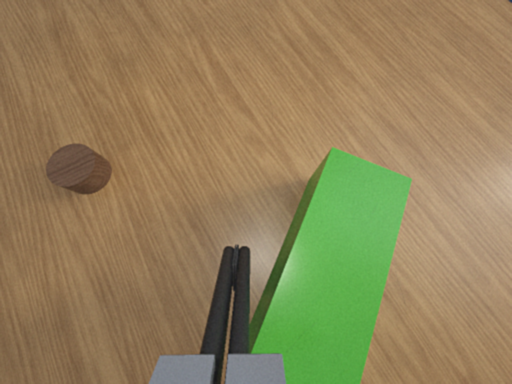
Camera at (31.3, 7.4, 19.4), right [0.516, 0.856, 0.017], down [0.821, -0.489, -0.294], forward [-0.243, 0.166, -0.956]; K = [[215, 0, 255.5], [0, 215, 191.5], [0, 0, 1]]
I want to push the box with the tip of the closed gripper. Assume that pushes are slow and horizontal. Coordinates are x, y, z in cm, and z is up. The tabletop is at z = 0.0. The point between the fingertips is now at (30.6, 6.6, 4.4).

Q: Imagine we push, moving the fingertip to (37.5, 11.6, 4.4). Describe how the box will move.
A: It slides, and turns counterclockwise by about 45° (seen from above).
